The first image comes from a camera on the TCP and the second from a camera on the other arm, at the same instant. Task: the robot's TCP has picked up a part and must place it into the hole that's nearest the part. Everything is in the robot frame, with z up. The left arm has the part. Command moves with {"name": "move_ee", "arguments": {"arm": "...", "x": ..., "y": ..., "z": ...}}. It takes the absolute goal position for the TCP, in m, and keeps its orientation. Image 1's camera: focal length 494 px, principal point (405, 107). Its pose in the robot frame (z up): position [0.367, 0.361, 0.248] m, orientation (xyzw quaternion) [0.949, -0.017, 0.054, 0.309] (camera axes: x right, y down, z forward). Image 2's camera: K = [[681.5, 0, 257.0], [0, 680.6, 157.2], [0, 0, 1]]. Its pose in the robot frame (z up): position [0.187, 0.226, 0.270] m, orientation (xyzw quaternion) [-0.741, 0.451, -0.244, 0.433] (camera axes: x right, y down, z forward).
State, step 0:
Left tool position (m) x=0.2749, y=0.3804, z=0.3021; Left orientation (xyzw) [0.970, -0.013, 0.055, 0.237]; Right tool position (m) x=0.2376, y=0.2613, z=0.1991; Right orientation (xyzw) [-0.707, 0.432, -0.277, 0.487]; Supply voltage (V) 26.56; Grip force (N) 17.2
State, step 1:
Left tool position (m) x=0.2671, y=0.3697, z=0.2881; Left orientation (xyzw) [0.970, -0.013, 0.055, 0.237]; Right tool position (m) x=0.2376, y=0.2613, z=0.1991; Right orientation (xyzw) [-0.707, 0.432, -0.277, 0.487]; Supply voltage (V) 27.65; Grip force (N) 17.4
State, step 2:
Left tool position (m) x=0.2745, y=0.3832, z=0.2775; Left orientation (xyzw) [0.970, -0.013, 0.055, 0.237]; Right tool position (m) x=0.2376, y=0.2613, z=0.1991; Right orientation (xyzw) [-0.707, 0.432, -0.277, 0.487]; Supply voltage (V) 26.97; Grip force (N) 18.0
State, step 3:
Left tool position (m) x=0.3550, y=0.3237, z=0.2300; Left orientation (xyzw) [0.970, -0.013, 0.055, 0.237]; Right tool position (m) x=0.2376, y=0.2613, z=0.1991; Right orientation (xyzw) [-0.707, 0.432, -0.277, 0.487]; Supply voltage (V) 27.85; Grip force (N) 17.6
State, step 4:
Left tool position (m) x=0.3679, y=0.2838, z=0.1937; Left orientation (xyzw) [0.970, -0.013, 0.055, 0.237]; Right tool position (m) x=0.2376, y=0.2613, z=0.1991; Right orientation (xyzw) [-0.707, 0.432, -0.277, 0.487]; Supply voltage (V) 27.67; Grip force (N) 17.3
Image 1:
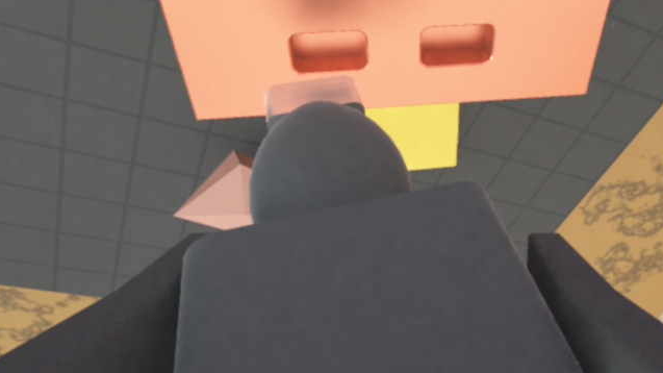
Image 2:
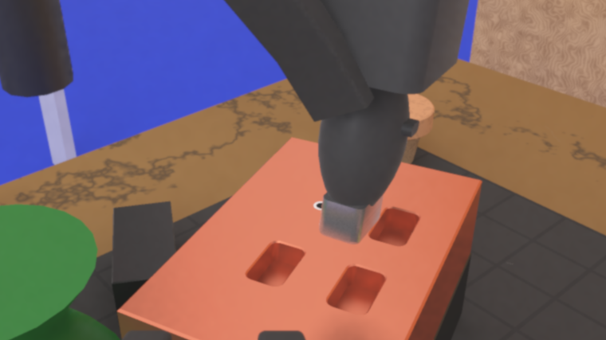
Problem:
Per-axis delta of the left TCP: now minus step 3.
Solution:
x=0.0129, y=-0.0399, z=-0.0363

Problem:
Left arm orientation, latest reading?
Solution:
[0.970, -0.013, 0.055, 0.237]

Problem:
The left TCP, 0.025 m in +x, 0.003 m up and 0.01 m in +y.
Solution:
{"name": "move_ee", "arguments": {"arm": "left", "x": 0.3929, "y": 0.2938, "z": 0.1967}}
